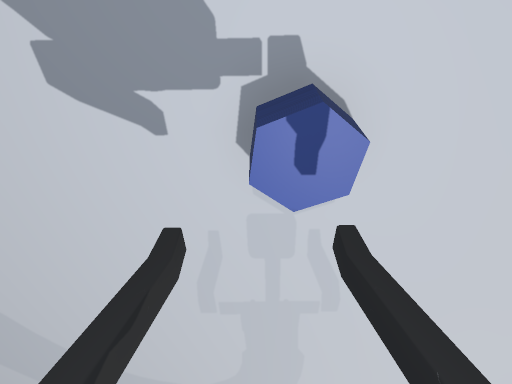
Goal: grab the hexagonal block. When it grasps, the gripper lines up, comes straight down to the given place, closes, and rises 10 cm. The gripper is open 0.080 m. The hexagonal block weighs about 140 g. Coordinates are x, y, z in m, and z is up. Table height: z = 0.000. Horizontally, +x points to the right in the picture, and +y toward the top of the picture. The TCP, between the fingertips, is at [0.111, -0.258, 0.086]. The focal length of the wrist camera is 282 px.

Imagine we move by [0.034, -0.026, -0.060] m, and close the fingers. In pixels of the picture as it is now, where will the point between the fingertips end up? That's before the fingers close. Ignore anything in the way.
[302, 205]

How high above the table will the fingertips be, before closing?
0.026 m

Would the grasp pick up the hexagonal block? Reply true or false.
false

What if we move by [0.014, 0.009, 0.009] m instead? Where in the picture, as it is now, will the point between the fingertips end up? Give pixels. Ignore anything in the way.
[288, 238]

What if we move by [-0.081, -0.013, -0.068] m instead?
[150, 186]

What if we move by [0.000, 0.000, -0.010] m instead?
[258, 225]
